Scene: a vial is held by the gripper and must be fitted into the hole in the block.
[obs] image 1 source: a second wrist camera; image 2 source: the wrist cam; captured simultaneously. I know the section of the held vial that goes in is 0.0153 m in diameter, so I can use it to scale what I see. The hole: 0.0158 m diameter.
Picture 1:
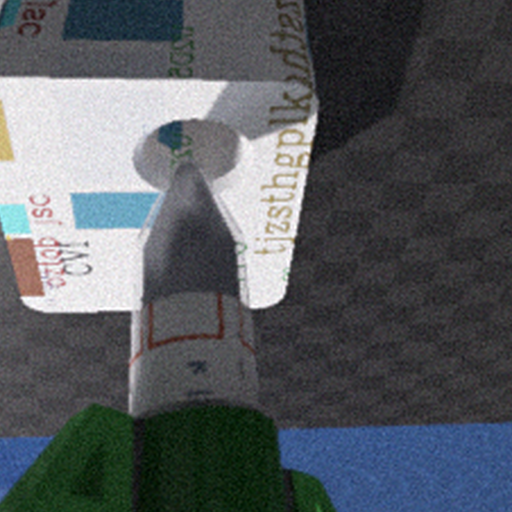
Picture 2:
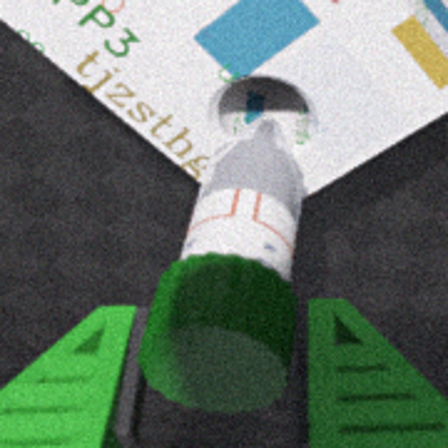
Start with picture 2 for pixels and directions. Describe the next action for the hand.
Tilt the vial's tail end 3 degrees to the right, pivoting on its leading end. Shift the vial 0.7 mm to the left and 0.5 mm away from the viewer. Then push it straight in.
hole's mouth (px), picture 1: (193, 159)
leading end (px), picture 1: (187, 164)
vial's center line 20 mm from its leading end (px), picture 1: (191, 285)
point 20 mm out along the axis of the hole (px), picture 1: (191, 275)
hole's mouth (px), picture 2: (263, 122)
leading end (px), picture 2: (267, 124)
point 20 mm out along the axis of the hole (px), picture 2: (253, 202)
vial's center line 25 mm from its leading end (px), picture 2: (244, 228)
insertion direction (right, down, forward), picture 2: [0.01, -0.76, 0.65]
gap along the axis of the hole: 1.1 mm
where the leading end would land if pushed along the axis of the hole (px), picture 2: (267, 120)
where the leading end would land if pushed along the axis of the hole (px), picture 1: (187, 158)
